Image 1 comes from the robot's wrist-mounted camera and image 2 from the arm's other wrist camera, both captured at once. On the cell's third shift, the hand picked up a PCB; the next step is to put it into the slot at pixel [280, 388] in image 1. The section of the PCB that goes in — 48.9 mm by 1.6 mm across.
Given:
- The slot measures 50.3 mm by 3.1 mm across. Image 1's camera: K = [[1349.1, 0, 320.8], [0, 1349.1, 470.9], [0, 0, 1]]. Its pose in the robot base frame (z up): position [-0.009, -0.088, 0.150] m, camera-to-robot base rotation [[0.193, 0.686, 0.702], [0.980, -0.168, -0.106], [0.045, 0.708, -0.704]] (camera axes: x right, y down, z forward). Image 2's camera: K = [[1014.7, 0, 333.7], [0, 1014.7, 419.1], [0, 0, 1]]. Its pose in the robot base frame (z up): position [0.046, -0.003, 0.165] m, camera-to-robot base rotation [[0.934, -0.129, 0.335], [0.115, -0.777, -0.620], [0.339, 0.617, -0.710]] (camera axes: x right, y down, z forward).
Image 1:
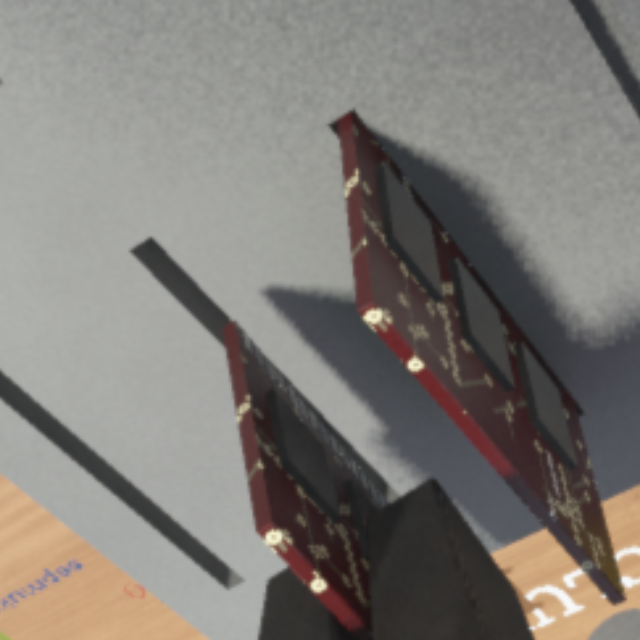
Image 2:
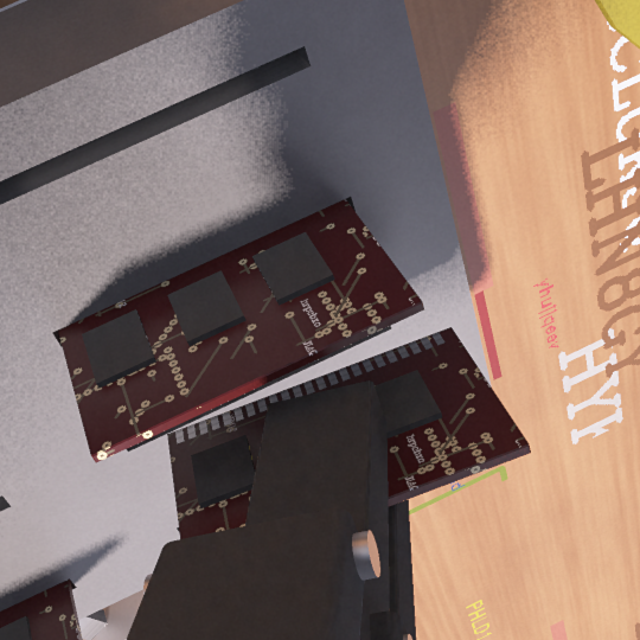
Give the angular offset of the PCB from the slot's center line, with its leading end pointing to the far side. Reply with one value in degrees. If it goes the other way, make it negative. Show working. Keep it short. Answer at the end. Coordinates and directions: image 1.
If it were straight, the PCB would be seen about 45° from end-on
It's seen about 36° from end-on
Its back end leans 45 - 36 = 9° to the near side, so its leading end points to the far side
Answer: 9
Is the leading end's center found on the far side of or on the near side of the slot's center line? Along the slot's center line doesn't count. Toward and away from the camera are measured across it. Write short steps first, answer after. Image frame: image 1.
Image 1: leading end at (356, 474), slot at (280, 388)
Image 2: leading end at (310, 383), slot at (258, 383)
Let g be the gap along the axis, d the offset away from image 1's camera, and s the offset to the right in image 1
s ≈ 8.1 mm
In image 1 it looks 9.9 mm out along the axis: 0.66 g + 0.75 d - 0.03 s = 9.9
In image 2 it looks 7.6 mm across the axis (right is positive): 0.84 d + 0.54 s = 7.6
Solving: g = 11.0 mm, d = 3.8 mm
Answer: far side
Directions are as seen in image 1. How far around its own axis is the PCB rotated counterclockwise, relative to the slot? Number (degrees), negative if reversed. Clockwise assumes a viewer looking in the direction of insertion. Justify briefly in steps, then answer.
Across its leading end, its midline runs from (350, 478) to (362, 470)
Matched to the slot, that would run from (351, 478) to (362, 470)
So it's rolled about 1° clockwise
Answer: -1
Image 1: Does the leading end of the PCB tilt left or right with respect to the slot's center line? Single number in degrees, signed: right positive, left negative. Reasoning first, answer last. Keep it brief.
Leading end at (356, 474)
10 mm back along its center line: (372, 527)
If it were straight, that would be at (362, 540)
The difference has a component of 9.7 px right
At about 9.4 px/mm, that's 9.7 / 9.4 = 1.0 mm
Its back end leans asin(1.0 / 10) = 6° that way, so its leading end points left
Answer: -6
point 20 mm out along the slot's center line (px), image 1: (285, 514)
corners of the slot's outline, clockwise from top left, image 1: (128, 250), (151, 236), (406, 502), (385, 512)
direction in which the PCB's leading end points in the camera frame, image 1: [-0.14, -0.57, 0.81]
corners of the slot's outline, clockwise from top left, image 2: (120, 440), (387, 315), (391, 328), (128, 452)
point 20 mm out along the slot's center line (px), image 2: (294, 458)
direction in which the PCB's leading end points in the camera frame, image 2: [-0.20, -0.52, 0.83]
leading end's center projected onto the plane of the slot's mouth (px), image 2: (289, 345)
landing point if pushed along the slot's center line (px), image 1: (350, 408)
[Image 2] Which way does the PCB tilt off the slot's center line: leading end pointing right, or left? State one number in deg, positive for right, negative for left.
5
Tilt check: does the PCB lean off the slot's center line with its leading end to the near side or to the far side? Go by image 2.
far side
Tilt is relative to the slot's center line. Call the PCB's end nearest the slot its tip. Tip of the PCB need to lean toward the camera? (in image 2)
Yes
